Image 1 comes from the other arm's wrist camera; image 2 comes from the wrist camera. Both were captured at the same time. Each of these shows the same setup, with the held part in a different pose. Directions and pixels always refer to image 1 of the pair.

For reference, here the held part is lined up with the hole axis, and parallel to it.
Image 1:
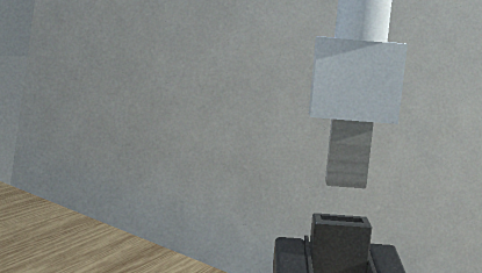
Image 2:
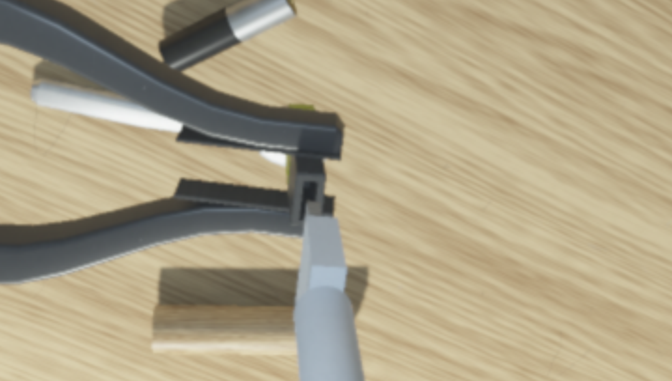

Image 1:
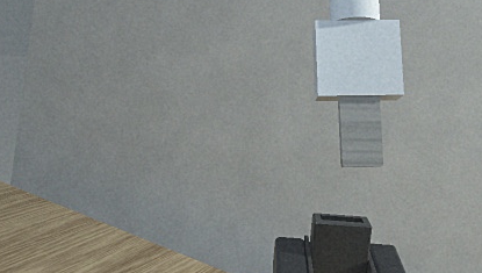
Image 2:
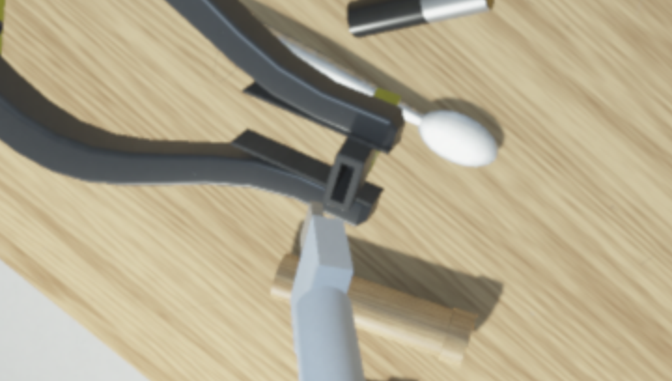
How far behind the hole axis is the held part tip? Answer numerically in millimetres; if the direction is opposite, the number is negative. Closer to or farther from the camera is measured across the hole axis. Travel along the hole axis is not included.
-2
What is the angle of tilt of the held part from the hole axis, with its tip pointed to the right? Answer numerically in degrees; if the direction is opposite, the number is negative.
9
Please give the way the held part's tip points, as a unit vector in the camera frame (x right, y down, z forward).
[0.02, 0.98, -0.18]

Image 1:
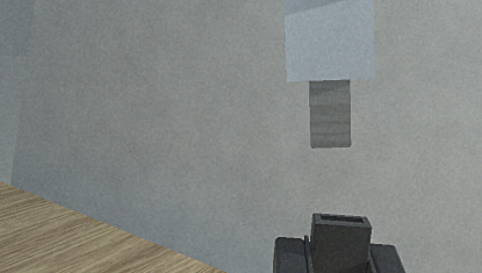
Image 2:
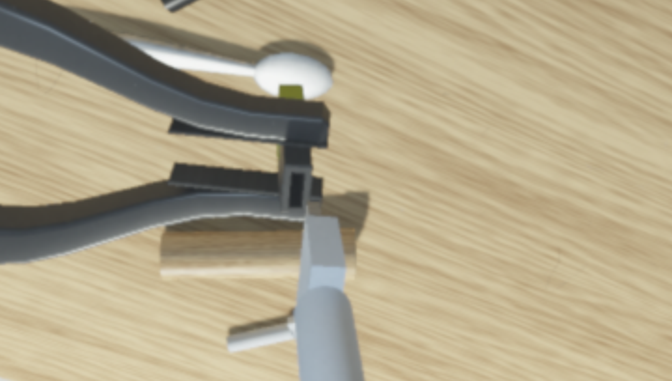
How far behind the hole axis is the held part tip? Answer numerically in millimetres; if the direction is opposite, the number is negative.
1
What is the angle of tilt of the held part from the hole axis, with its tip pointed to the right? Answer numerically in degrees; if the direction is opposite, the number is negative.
7
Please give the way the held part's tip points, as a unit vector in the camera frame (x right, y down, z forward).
[0.03, 0.99, 0.17]

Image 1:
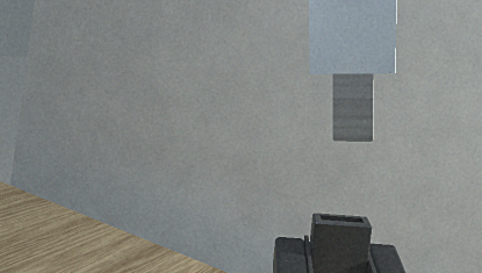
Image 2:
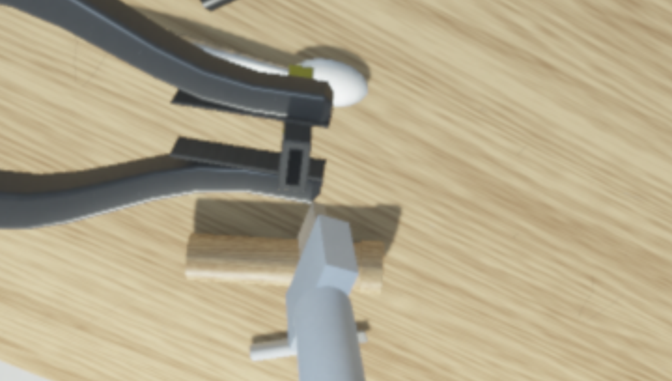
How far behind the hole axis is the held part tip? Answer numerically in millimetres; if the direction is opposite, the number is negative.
4
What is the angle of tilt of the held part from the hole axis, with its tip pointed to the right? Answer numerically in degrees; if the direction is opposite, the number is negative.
6
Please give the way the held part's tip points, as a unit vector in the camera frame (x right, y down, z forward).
[0.01, 1.00, 0.09]
